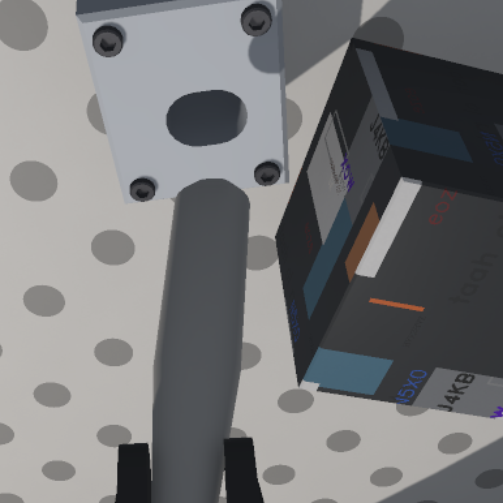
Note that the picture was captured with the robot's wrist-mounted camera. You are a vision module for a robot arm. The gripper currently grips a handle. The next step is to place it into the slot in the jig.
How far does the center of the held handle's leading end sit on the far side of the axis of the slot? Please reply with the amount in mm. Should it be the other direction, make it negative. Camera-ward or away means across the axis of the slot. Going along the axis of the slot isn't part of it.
-3.1

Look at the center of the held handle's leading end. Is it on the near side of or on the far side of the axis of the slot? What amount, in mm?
3.1 mm to the near side

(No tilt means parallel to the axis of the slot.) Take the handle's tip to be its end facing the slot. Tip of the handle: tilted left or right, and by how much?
Right by 7°

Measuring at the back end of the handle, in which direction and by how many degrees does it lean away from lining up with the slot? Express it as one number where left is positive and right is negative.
+7°

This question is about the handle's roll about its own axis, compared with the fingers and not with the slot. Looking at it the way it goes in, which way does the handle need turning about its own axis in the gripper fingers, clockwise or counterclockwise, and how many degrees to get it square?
5° clockwise

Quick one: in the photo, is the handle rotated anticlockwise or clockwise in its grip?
It's rotated anticlockwise in its grip.

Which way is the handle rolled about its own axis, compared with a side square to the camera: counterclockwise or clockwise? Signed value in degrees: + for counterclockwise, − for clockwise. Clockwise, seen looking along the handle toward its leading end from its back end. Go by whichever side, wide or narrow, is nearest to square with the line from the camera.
9

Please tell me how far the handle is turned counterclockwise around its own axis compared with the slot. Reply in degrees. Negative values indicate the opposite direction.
-1

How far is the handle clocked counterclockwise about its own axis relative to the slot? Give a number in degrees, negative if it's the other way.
-1

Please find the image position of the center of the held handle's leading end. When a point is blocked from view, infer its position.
(213, 191)

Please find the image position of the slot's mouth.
(206, 119)

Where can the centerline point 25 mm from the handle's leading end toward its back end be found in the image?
(205, 282)

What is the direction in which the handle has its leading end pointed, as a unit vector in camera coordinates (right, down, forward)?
[0.08, -0.82, 0.57]

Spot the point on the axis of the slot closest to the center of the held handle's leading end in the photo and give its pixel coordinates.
(213, 203)

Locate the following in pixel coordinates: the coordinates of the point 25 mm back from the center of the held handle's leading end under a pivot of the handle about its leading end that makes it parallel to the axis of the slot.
(221, 282)

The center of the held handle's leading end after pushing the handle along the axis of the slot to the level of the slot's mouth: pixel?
(206, 107)
